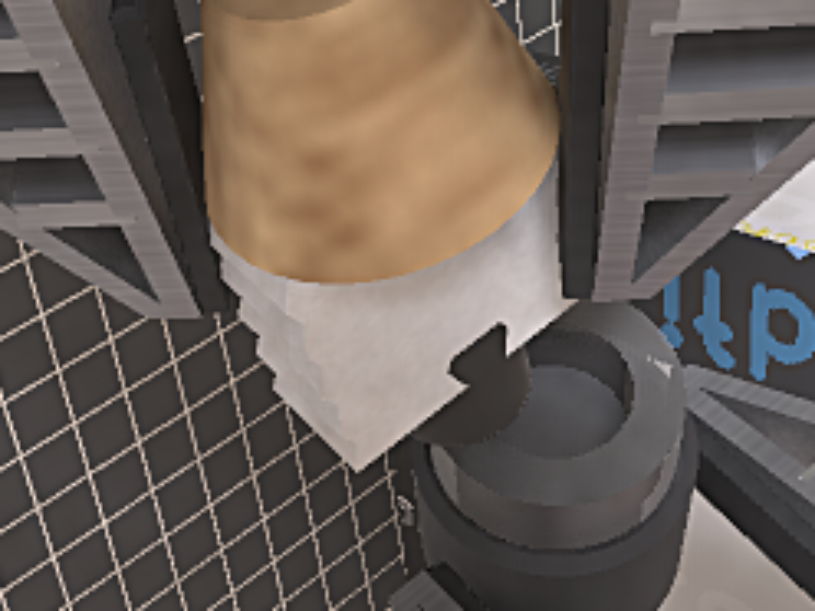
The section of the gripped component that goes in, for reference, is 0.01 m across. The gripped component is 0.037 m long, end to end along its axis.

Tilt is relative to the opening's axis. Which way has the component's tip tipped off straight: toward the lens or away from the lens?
Toward the lens, by 7°.
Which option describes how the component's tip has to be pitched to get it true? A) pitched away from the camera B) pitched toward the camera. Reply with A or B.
A
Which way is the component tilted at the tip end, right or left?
Right
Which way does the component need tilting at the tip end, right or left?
Left
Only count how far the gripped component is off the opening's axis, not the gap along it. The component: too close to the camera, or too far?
Too close
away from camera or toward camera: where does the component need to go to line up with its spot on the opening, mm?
away from camera, 3 mm
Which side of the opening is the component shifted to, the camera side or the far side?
The camera side, 3 mm.
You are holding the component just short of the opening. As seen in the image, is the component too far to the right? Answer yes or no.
No
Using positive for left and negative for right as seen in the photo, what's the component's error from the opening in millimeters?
+6 mm
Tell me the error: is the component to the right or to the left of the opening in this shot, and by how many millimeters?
To the left, 6 millimeters
